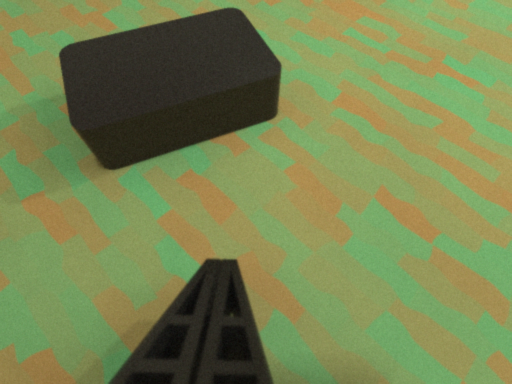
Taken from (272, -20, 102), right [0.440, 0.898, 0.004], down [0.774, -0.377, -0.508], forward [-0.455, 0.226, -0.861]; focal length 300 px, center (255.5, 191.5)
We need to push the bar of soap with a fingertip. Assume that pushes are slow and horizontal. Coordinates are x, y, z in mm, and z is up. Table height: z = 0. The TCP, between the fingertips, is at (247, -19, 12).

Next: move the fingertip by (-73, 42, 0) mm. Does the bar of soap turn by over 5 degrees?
Yes.
